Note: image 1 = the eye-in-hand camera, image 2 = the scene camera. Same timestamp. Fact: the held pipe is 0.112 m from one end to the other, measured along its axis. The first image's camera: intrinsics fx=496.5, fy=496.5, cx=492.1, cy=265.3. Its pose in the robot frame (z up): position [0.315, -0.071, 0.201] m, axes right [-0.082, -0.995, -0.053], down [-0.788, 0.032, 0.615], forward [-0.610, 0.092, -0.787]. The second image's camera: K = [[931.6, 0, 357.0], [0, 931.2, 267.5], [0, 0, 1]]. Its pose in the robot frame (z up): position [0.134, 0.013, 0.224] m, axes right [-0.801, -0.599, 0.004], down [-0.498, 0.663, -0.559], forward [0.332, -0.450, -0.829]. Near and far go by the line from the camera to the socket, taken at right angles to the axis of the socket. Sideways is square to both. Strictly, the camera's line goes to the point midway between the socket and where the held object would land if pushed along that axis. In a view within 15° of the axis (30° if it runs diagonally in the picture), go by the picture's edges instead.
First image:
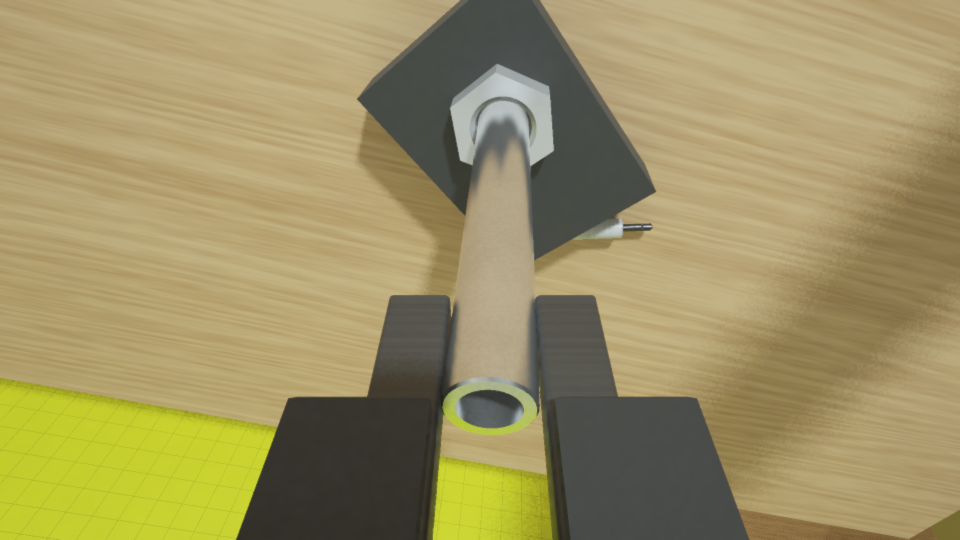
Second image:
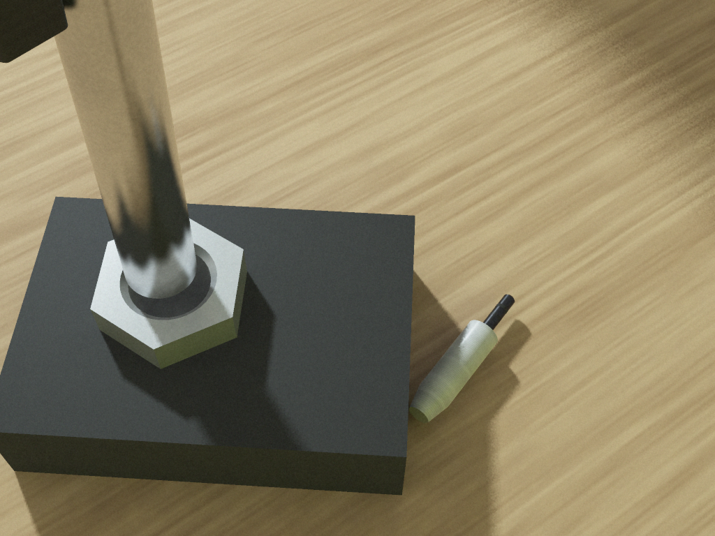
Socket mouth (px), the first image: (503, 129)
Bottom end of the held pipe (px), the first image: (503, 125)
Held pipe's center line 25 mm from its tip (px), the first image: (501, 161)
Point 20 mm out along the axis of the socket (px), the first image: (500, 154)
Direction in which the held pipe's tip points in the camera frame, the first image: [0.04, -0.65, 0.76]
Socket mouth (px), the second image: (168, 278)
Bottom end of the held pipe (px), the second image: (160, 267)
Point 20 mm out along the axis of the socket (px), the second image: (154, 229)
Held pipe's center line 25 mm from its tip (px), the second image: (146, 206)
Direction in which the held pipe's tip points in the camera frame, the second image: [-0.05, 0.54, 0.84]
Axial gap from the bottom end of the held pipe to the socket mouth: 2 mm
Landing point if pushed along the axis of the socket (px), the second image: (162, 272)
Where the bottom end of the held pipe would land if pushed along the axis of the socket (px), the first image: (503, 123)

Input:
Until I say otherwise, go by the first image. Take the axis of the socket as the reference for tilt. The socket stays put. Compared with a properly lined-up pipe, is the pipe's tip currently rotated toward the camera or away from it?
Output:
The tip is rotated 3° toward the camera.

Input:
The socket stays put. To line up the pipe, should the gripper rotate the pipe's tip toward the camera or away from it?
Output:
Rotate the tip 3° away from the camera.

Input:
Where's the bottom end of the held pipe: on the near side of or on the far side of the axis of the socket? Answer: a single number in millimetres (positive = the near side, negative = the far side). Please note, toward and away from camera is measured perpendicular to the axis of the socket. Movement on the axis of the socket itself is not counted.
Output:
2

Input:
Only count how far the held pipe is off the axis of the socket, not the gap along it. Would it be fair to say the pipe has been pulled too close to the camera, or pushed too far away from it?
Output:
pulled

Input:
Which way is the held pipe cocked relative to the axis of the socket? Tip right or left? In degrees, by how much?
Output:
1 degree left

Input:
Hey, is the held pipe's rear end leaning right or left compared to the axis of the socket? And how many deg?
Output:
1 degree right

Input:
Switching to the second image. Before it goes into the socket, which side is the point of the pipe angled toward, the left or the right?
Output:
It's angled toward the left.
